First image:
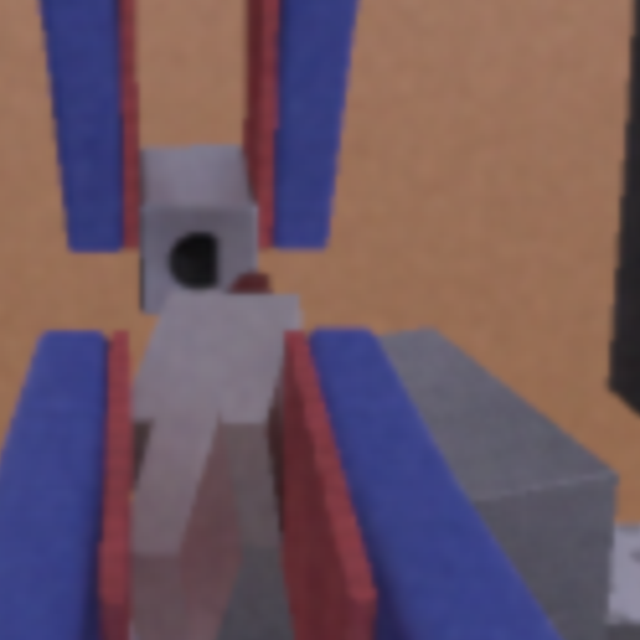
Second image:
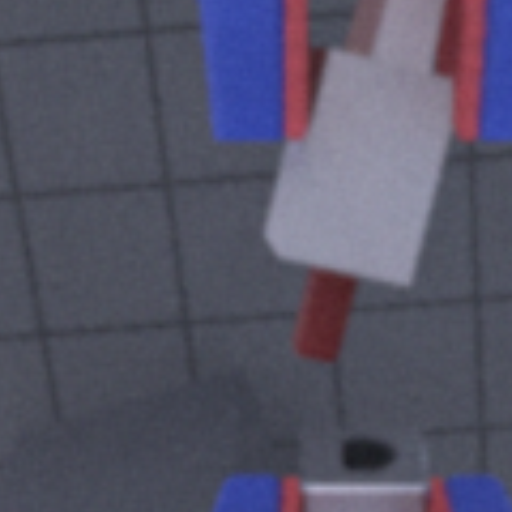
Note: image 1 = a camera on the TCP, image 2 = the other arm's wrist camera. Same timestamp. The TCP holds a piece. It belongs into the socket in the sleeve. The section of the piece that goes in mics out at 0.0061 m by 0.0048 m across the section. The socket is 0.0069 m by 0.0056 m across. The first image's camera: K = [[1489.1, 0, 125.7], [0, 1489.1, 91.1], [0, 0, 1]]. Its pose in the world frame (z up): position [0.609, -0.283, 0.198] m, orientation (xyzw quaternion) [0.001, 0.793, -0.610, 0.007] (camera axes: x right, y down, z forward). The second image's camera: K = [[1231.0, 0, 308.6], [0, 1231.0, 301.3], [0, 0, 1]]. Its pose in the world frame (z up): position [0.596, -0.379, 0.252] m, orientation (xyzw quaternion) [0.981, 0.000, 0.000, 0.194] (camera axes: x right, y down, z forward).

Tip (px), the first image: [257, 294]
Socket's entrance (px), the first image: [199, 261]
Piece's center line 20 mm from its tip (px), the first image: [223, 410]
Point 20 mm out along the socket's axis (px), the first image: [207, 330]
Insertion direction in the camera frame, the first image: [0.01, -0.25, 0.97]
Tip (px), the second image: [310, 353]
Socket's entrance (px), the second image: [363, 454]
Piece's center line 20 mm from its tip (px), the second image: [357, 166]
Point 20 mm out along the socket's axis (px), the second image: [366, 284]
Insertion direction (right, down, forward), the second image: [0.00, 0.92, 0.39]
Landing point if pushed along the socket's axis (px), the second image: [310, 459]
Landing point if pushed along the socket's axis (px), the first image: [249, 252]
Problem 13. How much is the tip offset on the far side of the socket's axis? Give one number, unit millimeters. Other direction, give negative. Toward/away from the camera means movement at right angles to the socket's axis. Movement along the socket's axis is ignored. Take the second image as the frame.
-1
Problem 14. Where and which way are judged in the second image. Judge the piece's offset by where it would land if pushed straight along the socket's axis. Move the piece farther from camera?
Yes
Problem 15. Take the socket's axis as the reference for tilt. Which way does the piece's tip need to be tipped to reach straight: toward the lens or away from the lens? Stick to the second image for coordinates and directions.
Away from the lens, by 13.0°.
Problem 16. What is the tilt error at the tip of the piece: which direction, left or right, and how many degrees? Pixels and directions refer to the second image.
Left, 13.6°
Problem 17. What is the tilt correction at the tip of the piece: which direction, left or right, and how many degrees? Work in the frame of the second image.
Right, 13.6°
